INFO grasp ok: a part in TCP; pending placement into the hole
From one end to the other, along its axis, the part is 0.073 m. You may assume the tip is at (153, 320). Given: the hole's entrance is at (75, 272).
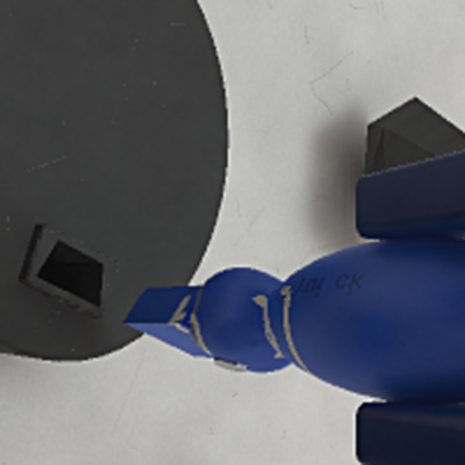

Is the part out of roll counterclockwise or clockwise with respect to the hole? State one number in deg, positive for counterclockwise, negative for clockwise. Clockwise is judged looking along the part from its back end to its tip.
-2
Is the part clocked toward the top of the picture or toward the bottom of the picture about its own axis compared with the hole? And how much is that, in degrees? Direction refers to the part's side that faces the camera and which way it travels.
2° up
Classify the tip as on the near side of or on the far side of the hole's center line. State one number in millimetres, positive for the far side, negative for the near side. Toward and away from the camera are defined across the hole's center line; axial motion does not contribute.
10.8
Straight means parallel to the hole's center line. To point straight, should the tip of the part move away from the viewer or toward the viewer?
toward
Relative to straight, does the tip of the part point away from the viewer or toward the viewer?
away
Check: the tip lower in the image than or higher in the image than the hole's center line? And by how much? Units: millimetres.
7.5 mm lower
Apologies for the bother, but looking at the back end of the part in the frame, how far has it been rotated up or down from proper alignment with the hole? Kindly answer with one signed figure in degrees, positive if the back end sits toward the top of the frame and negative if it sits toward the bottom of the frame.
+4°
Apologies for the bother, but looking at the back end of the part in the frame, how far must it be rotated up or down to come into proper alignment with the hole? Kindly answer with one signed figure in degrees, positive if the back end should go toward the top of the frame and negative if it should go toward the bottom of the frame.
-4°
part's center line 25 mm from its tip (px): (253, 320)
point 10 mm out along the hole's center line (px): (115, 274)
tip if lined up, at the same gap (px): (114, 274)
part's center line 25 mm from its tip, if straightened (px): (271, 332)
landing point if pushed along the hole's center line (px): (113, 316)
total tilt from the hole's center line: 11°
